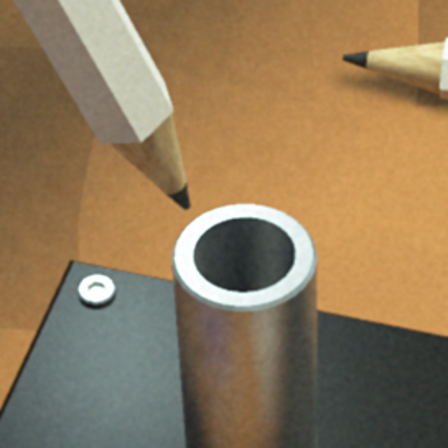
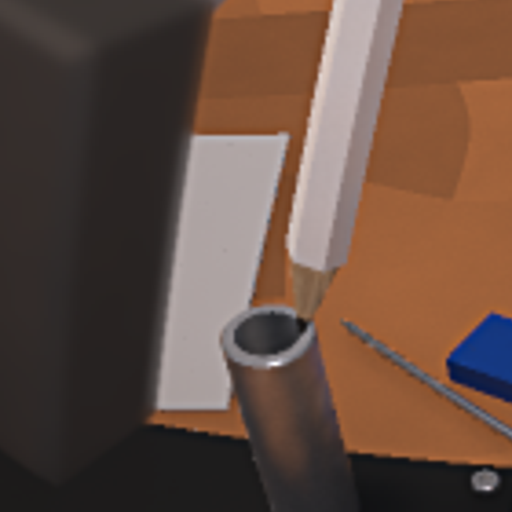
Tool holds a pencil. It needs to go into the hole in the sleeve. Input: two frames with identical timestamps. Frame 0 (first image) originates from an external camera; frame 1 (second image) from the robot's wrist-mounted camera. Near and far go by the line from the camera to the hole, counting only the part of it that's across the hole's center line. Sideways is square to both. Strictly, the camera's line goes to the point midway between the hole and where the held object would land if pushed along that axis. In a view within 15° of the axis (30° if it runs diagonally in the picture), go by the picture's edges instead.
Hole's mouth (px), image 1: (244, 254)
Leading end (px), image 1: (186, 206)
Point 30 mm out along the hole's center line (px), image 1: (234, 20)
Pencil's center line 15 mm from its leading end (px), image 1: (128, 106)
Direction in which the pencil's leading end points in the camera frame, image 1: [0.37, 0.65, 0.67]
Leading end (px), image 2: (301, 333)
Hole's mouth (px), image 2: (267, 333)
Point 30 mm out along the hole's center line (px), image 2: (226, 161)
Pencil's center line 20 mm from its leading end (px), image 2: (322, 218)
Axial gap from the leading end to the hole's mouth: 3 mm
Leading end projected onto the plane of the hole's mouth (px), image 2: (304, 347)
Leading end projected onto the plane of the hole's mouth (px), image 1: (187, 226)
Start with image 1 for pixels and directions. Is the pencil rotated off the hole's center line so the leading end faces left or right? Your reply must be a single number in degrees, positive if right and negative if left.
19
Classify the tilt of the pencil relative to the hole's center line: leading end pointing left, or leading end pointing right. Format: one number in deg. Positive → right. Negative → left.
19
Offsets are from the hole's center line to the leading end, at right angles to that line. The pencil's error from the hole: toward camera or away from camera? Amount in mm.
Away from camera, 4 mm.
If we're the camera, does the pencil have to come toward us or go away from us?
toward us
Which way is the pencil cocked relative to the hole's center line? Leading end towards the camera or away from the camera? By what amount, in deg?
2° away
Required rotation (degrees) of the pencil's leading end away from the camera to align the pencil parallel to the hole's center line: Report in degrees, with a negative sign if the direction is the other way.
-2
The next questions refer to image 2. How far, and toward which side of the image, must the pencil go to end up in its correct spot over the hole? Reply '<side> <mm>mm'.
left 5mm
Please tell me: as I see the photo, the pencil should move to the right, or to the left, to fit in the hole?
To the left
